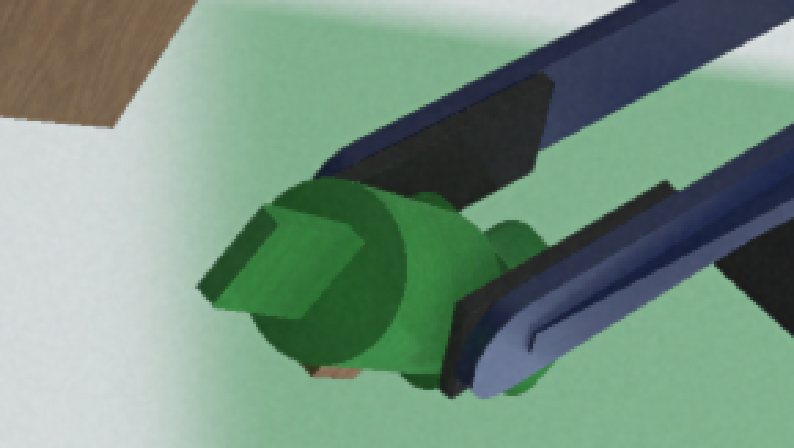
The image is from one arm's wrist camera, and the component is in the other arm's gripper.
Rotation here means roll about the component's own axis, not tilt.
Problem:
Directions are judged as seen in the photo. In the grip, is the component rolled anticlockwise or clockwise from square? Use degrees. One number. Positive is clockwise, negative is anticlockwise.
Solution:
6
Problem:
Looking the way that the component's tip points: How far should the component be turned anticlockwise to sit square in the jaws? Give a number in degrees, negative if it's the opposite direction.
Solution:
-6
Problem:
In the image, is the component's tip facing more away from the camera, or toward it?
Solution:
toward
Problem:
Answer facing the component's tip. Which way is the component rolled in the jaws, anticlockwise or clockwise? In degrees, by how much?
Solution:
6 degrees clockwise
